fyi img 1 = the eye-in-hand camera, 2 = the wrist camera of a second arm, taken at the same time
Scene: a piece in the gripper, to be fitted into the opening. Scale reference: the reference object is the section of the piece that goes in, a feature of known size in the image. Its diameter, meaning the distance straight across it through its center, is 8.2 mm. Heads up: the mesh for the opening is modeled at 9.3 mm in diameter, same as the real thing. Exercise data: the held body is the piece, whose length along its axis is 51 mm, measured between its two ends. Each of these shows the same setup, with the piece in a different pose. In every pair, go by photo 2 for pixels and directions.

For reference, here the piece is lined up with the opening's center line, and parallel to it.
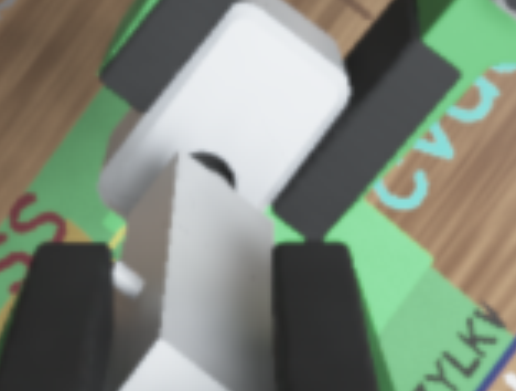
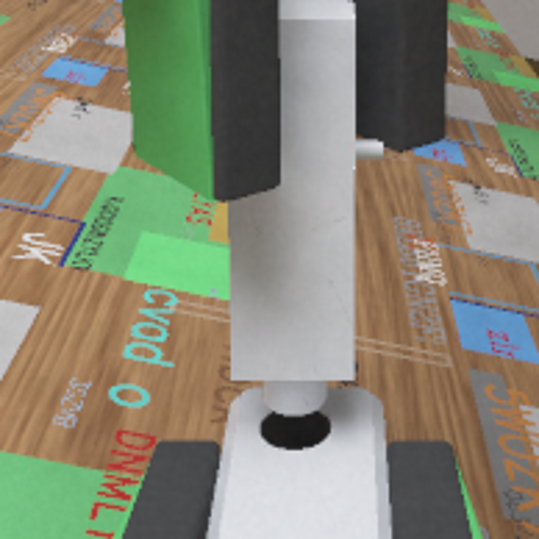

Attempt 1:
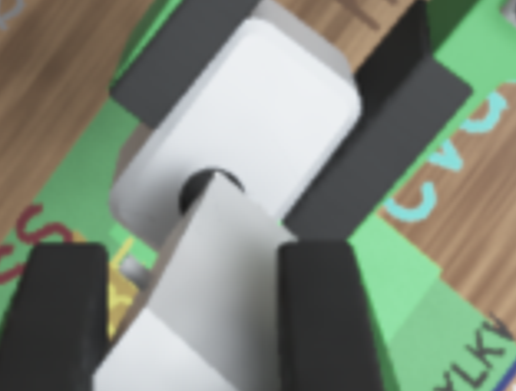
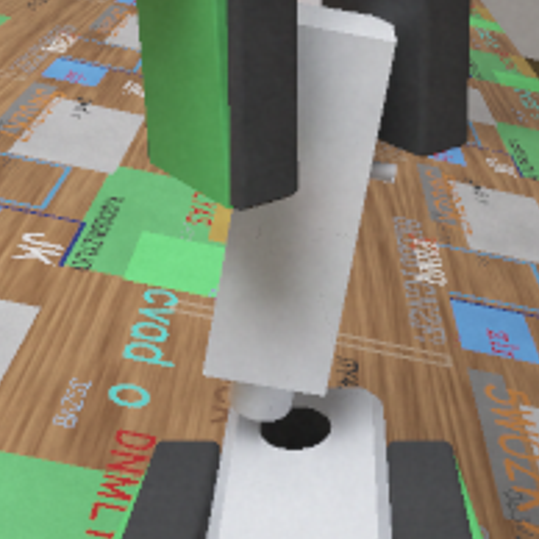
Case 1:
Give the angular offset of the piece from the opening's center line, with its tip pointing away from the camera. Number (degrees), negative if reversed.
1.0

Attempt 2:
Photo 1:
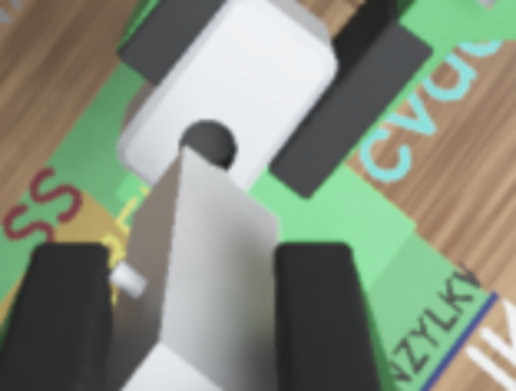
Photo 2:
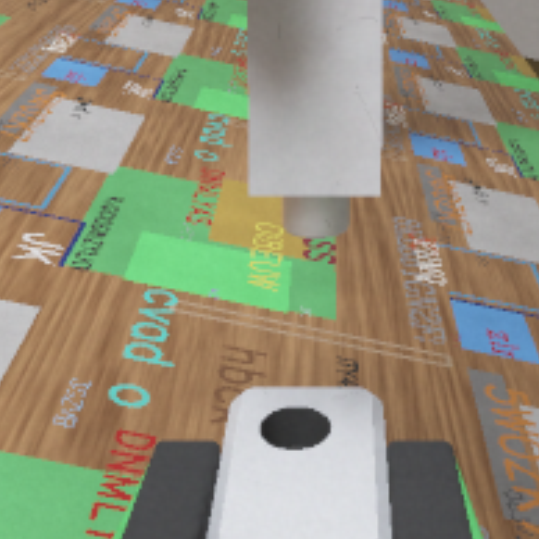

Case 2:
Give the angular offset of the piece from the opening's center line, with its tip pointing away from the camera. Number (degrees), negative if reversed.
-1.3
